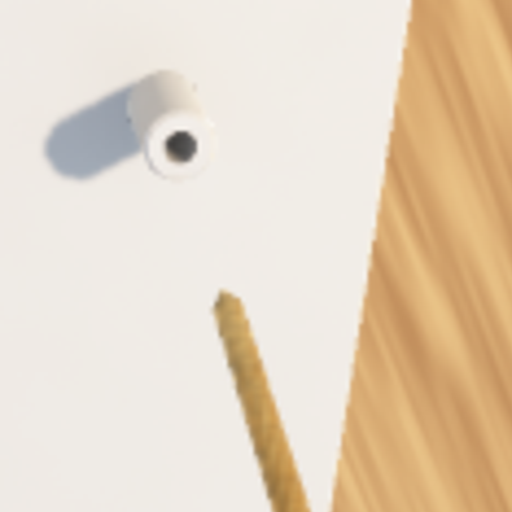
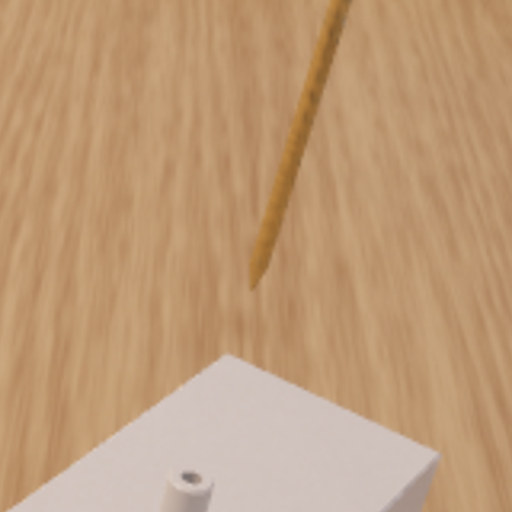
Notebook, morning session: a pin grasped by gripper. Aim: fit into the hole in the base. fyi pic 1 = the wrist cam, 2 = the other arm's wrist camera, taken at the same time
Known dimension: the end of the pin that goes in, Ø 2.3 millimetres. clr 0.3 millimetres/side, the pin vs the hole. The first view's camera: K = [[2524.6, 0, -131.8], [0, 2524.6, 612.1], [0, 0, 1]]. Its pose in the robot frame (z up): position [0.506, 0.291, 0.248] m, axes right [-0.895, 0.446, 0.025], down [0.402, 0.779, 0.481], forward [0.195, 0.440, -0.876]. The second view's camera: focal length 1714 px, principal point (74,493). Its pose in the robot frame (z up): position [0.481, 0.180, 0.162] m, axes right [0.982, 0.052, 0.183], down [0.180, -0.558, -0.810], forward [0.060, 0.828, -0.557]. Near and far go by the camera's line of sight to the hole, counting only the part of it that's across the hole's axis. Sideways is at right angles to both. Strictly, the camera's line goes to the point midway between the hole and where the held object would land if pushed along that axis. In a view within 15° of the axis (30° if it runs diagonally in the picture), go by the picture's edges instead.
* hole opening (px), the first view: (180,147)
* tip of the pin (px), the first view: (222,291)
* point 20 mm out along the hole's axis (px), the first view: (214,229)
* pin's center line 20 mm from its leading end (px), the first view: (257,404)
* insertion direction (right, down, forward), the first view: [-0.02, -0.48, 0.88]
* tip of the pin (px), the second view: (250,291)
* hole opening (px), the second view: (192,477)
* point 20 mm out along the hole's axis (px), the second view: (228,344)
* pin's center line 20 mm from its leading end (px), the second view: (297,139)
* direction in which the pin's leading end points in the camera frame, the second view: [-0.21, 0.81, 0.55]
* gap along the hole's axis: 26.7 mm
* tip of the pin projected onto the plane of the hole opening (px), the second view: (201,470)
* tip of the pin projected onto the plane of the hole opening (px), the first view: (176,174)

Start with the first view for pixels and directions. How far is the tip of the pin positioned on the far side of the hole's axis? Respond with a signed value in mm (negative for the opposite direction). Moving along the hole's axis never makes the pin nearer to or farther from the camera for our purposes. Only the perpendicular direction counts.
2.1

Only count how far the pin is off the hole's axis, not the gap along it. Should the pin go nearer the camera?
Yes

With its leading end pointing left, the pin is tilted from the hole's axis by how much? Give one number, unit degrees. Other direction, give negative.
-2

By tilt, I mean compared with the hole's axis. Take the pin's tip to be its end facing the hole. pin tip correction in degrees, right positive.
-2
